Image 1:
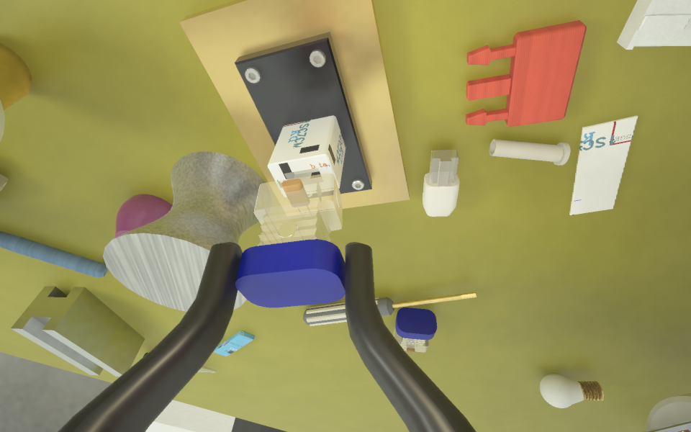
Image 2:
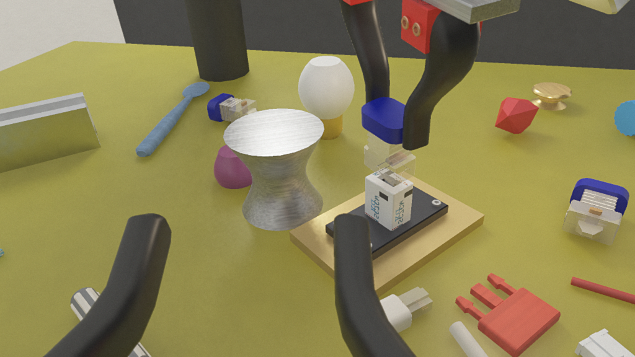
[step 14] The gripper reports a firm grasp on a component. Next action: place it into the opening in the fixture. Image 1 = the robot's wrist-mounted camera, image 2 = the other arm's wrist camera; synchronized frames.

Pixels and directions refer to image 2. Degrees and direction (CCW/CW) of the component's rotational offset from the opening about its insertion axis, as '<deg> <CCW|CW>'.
4 CW
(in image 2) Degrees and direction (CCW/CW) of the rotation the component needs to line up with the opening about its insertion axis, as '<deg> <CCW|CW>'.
4 CCW
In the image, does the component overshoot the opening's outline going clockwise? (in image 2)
Yes.
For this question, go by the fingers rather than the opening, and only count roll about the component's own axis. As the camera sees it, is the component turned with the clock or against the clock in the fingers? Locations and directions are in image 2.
against
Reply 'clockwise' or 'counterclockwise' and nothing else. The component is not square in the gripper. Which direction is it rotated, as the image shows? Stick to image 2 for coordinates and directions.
counterclockwise
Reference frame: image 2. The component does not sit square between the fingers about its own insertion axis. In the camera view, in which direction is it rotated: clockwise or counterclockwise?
Counterclockwise
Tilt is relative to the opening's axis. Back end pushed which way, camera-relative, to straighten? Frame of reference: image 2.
Away from the camera.
